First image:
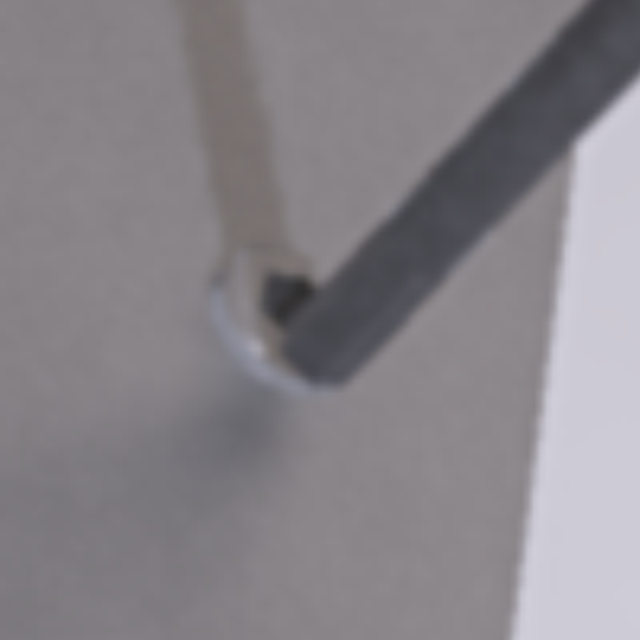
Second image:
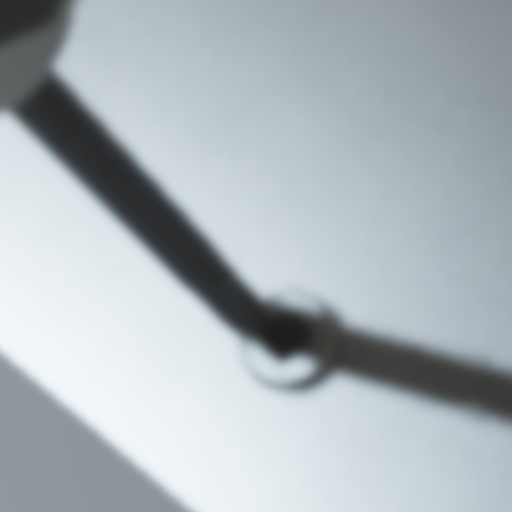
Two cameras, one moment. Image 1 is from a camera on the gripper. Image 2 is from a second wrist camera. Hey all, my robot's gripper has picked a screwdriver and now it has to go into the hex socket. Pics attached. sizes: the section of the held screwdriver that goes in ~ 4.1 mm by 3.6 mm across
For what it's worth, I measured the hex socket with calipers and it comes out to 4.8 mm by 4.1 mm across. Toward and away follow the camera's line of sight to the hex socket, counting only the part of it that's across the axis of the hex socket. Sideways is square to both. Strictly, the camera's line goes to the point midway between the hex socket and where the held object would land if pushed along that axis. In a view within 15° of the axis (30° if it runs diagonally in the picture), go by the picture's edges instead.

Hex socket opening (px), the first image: (299, 309)
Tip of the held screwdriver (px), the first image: (313, 358)
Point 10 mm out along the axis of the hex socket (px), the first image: (408, 197)
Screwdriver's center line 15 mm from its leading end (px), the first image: (479, 181)
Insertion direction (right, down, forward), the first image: [-0.65, 0.50, 0.57]
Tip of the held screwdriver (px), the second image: (242, 313)
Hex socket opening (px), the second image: (286, 336)
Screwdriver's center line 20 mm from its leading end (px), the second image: (155, 220)
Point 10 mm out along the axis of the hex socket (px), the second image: (244, 293)
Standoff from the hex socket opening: 1.1 mm
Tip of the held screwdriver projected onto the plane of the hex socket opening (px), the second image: (246, 317)
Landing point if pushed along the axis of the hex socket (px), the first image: (301, 370)
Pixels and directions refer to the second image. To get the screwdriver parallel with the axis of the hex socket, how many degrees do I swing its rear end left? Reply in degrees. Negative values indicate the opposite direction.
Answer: 1.2
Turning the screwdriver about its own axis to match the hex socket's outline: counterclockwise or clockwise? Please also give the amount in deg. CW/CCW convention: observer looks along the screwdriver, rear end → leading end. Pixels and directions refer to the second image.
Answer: 0.0 degrees
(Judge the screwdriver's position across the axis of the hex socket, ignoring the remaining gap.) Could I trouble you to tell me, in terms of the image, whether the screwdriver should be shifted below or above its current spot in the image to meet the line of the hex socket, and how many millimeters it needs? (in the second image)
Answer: Below, 2.2 mm
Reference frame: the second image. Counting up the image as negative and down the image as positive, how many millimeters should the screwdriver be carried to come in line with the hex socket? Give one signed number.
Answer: +2.2 mm
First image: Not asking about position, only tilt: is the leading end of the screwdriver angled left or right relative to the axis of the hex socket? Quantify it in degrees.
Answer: 1.1 degrees right
